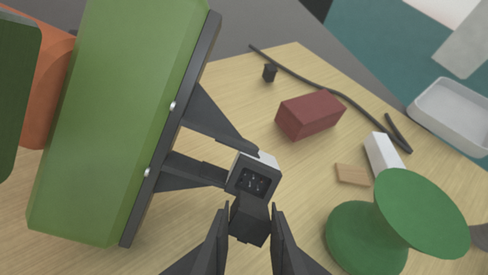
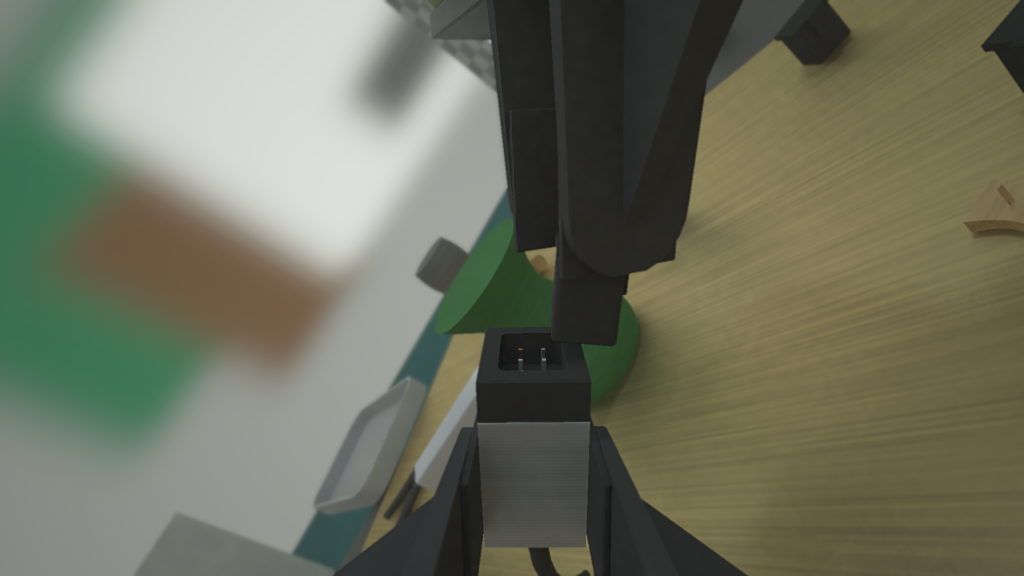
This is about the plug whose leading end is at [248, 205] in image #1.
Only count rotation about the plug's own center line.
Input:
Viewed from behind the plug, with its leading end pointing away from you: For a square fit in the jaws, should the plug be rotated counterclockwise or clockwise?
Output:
Counterclockwise
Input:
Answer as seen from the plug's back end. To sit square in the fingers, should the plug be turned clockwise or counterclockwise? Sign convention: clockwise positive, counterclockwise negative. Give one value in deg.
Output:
-26
